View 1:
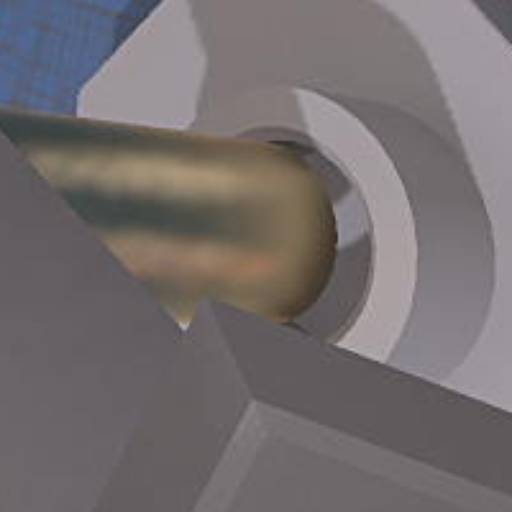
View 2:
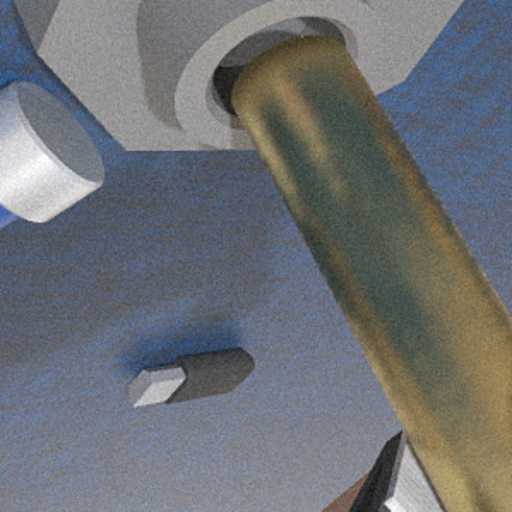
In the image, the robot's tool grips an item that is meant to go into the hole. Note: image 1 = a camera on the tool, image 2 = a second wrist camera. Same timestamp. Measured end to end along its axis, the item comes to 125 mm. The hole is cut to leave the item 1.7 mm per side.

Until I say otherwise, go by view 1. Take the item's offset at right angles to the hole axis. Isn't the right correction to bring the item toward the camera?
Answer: Yes
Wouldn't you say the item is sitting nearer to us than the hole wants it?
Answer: No
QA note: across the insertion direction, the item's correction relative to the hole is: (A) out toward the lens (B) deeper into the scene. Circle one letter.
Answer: A
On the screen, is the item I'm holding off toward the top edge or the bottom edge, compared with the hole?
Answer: top
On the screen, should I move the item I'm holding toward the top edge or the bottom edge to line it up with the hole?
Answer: bottom
